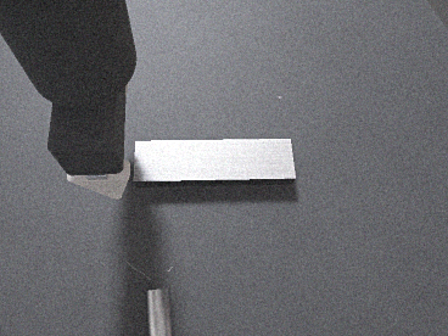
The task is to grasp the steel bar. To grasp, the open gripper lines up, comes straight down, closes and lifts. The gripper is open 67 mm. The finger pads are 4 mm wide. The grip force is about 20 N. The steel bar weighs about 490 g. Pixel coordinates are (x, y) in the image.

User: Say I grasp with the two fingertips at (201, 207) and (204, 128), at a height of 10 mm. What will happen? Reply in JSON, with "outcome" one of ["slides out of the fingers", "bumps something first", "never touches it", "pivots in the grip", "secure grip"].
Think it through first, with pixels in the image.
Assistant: Way in: clear.
The fingers overlap it by 5 mm from their tips.
Width at the pads: 33 mm
Once gripped, the pads press on it about 5° from head-on.
Weight: about 490 g
Center of mass: (213, 162), 8 mm horizontally from the middle of where it's gripped
The pads can hold that.
Answer: {"outcome": "secure grip"}
